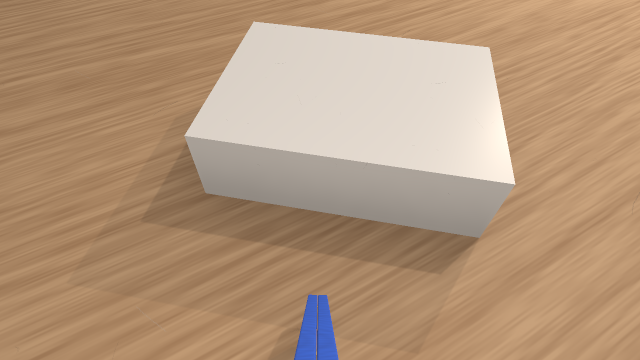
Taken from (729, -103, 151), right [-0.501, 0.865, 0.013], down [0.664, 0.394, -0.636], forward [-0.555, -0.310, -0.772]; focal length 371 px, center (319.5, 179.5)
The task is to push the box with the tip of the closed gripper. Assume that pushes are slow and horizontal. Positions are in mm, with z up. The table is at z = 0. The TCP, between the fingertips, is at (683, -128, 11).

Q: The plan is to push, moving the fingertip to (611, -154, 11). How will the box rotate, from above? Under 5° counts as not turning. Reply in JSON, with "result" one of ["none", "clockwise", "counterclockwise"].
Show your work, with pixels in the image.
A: The push goes from (317, 307) to (344, 161).
In the image, it goes mostly up.
The center of mass is at (353, 117). Projected to the push's height, it's at (352, 130).
The push's line passes through the center of mass.
Pushing up, through the center of mass, slides it with almost no turn.
Answer: {"result": "none"}
